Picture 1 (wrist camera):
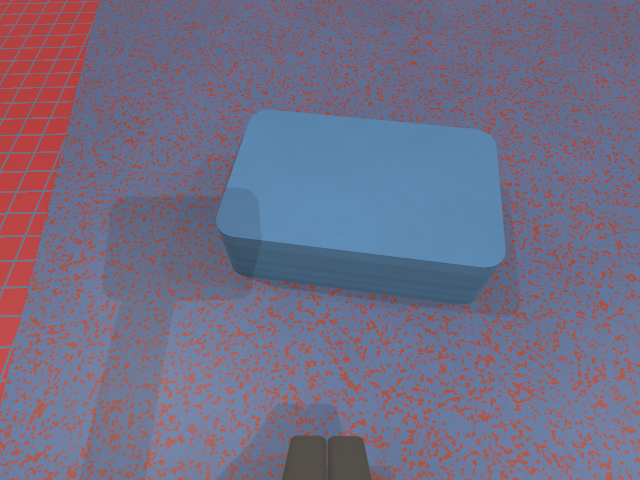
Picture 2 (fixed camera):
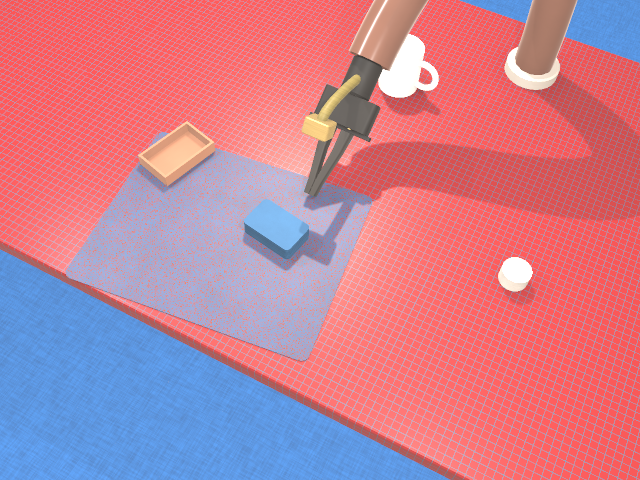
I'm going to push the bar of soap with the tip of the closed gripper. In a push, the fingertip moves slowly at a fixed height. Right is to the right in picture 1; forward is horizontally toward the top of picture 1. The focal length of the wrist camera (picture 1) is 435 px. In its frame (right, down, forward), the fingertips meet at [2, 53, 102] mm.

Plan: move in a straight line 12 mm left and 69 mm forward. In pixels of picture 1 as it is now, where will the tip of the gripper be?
[288, 225]

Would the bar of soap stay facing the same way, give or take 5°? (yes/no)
no

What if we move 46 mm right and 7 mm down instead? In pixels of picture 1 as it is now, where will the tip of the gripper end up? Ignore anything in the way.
[510, 465]

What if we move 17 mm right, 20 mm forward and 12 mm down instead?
[388, 389]
